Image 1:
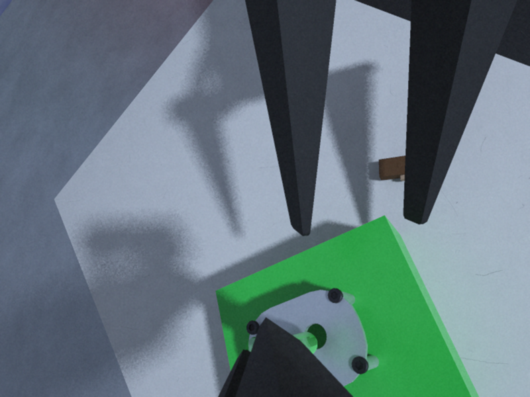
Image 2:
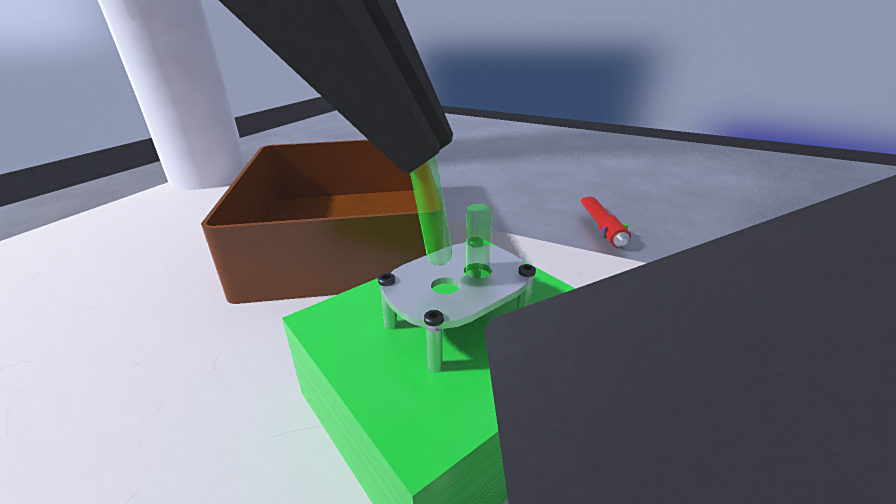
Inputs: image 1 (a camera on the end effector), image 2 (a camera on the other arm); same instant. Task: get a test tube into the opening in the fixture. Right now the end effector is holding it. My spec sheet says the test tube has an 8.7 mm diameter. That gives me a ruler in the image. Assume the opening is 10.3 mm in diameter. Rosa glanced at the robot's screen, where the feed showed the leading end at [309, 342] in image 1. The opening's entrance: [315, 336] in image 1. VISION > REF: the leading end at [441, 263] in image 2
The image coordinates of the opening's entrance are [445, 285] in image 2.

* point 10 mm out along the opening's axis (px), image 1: [305, 336]
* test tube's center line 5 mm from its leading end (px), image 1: [305, 344]
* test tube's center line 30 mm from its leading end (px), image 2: [426, 181]
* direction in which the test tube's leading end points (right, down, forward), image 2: [0.16, 0.86, 0.49]
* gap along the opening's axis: 7.7 mm
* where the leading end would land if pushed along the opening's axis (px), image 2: [442, 282]
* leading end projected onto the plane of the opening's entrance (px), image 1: [316, 342]
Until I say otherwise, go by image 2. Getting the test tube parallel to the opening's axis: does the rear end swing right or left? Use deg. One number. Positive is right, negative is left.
8
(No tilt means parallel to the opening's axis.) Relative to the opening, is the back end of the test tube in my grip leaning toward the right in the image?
No
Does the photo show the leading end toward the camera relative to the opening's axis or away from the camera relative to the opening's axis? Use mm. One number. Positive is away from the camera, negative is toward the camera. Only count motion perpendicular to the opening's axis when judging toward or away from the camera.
2.1
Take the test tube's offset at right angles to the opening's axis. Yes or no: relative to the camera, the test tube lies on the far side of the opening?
Yes
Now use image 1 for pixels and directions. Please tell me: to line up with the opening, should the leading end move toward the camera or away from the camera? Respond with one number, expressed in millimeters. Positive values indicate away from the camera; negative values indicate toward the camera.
0.3
